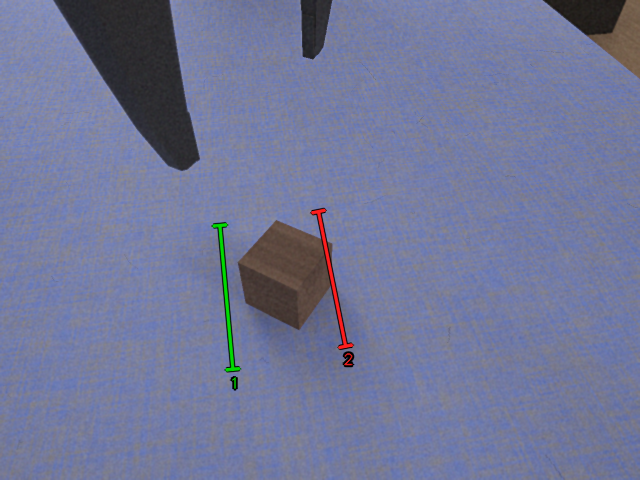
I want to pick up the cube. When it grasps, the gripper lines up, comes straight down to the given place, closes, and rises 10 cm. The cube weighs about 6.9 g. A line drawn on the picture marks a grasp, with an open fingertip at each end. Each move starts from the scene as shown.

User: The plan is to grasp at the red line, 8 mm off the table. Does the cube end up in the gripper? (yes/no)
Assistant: no

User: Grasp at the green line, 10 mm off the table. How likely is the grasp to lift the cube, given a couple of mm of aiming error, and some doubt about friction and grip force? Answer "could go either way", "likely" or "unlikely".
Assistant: unlikely

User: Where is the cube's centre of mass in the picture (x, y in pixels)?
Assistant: [287, 274]
